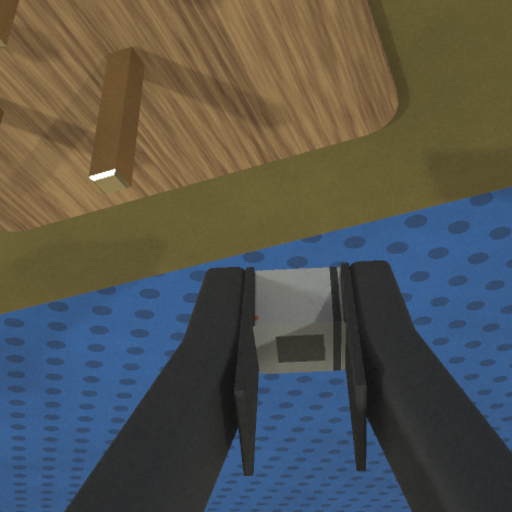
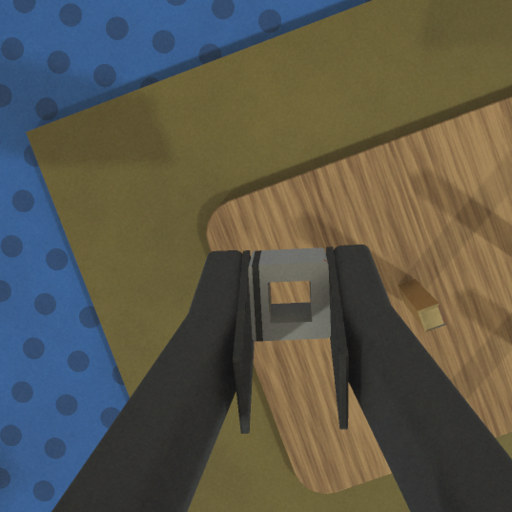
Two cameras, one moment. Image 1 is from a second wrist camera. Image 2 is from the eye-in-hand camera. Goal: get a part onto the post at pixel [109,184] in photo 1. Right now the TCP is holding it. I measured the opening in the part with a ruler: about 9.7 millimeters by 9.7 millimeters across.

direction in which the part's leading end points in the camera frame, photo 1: [-0.03, -0.73, 0.68]
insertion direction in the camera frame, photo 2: [0.02, -0.07, 1.00]
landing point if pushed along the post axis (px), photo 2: (292, 270)
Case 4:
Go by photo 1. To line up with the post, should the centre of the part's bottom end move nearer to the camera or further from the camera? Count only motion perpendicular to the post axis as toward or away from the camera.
nearer
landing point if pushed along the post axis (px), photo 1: (294, 215)
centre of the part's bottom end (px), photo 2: (289, 284)
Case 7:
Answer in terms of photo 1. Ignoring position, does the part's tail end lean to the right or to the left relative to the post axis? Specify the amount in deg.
2° left
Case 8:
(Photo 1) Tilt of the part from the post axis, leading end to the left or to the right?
right
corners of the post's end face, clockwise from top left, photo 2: (421, 313), (438, 307), (444, 323), (427, 329)
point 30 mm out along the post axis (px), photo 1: (93, 306)
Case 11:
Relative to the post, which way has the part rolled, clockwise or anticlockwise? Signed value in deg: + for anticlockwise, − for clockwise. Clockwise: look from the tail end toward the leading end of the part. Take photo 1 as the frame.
-18
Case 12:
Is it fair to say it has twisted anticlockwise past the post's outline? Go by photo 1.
No
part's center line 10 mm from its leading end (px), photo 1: (300, 333)
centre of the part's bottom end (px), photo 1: (299, 294)
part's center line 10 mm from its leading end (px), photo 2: (289, 296)
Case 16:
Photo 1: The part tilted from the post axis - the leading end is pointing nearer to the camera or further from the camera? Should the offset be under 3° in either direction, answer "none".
further
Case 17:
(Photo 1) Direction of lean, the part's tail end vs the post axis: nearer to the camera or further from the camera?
nearer
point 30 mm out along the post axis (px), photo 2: (458, 349)
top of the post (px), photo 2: (432, 318)
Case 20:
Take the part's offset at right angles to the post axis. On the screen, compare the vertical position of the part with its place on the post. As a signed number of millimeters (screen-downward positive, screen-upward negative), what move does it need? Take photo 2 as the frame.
+13.6 mm
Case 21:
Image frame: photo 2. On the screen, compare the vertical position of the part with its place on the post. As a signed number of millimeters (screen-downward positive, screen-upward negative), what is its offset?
-13.6 mm
